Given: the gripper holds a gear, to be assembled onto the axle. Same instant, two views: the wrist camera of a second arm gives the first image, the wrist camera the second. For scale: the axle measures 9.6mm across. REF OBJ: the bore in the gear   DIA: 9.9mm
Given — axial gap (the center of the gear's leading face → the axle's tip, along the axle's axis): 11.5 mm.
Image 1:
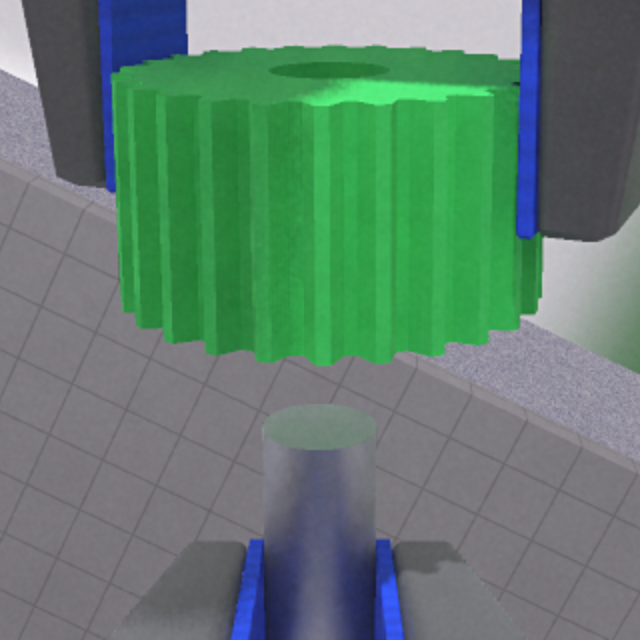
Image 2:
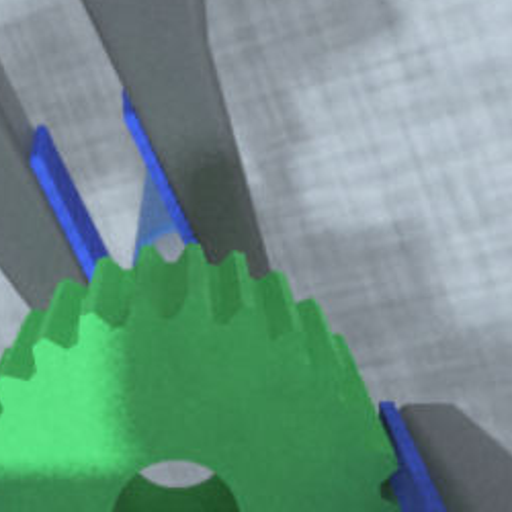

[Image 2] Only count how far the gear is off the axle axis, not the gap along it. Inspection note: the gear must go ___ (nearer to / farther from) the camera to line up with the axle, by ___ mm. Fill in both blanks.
Nearer to, 2.2 mm

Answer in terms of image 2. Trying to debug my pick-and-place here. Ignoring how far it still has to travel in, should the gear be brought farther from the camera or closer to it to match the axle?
Closer

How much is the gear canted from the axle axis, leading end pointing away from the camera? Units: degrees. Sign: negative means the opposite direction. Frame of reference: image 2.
1

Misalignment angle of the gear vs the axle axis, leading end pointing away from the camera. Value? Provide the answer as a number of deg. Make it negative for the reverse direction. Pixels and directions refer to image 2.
1
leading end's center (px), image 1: [330, 287]
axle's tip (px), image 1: [319, 425]
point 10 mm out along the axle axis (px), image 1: [319, 311]
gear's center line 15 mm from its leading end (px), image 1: [329, 111]
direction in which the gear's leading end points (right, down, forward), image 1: [0.01, 0.98, 0.19]
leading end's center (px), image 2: [177, 433]
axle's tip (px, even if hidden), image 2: [178, 367]
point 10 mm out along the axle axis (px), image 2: [178, 404]
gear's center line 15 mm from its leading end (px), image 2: [176, 505]
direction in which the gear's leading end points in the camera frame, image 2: [-0.01, -0.02, 1.00]
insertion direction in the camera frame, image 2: [-0.02, -0.04, 1.00]
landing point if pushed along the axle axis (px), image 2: [177, 388]
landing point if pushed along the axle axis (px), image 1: [330, 416]

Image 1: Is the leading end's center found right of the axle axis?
yes
